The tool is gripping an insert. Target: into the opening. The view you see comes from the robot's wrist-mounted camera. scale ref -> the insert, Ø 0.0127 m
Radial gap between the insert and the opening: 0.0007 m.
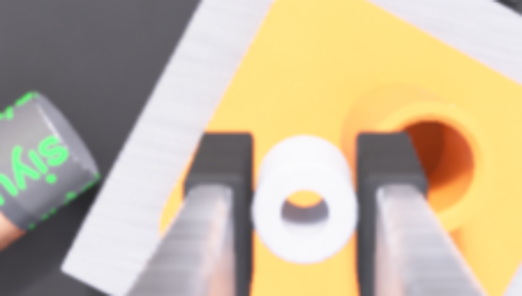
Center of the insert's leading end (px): [304, 182]
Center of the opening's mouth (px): [429, 168]
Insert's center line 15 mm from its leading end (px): [304, 207]
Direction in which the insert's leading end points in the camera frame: [0.00, -0.16, 0.99]
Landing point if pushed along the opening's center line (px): [298, 169]
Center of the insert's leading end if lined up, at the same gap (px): [444, 181]

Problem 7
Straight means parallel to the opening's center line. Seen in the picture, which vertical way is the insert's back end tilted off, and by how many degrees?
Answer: Down, 2°

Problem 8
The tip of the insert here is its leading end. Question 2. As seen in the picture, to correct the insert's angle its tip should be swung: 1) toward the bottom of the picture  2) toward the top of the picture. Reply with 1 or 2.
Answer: 1

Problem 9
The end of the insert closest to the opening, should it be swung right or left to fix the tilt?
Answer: It should be swung left.
